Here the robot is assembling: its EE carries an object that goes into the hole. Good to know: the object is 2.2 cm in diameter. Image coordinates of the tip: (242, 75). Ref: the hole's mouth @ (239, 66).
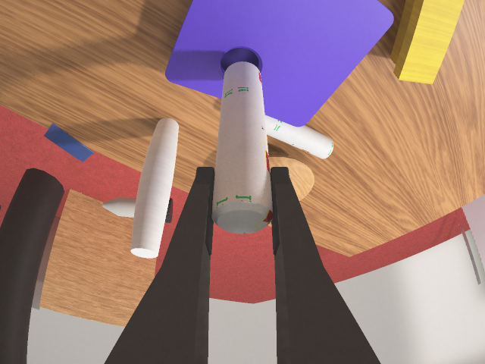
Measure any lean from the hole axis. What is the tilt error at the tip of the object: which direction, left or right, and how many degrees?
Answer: Right, 2°
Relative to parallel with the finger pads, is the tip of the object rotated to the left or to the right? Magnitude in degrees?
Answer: 0 deg
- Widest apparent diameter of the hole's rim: 39 px
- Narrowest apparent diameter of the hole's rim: 33 px
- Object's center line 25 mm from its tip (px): (242, 99)
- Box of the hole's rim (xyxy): [220, 49, 259, 82]
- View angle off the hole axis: 29 deg
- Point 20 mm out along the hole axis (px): (240, 82)
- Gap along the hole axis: 11.5 mm
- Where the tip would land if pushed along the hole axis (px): (241, 66)
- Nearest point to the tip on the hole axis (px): (240, 75)
